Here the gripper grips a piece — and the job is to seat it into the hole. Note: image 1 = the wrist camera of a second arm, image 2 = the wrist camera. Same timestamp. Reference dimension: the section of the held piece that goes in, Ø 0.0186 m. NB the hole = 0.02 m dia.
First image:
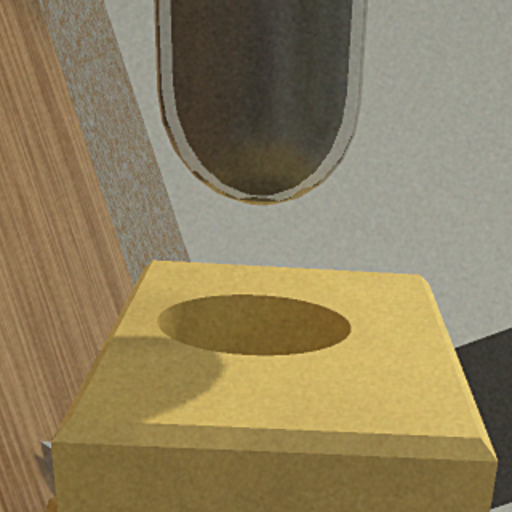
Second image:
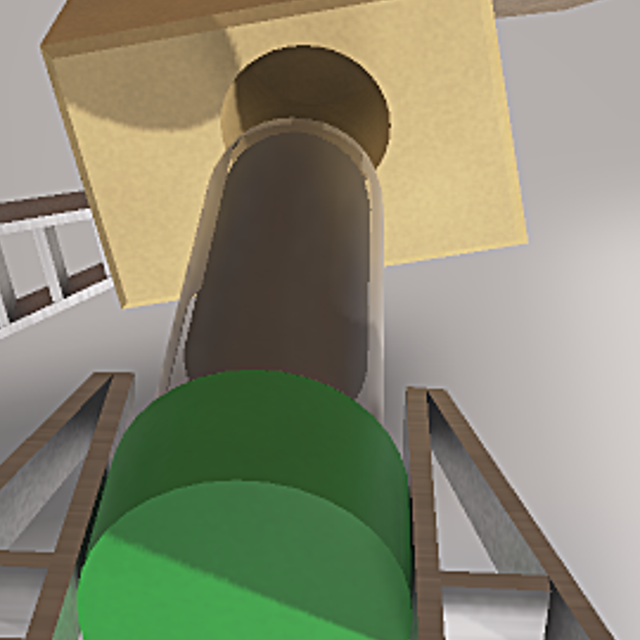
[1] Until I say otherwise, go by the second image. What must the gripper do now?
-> It's lined up and straight, so guide it straight in.
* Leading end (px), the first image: (258, 201)
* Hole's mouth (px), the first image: (255, 322)
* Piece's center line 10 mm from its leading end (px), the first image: (260, 85)
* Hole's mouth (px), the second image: (305, 126)
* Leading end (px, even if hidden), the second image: (299, 170)
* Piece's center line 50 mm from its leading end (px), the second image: (267, 430)
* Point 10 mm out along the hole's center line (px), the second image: (301, 161)
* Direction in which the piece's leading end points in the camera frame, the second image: [0.00, -0.48, 0.88]
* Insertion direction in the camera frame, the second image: [0.00, -0.48, 0.87]
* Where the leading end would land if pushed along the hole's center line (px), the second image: (303, 128)
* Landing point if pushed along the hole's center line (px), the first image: (256, 323)
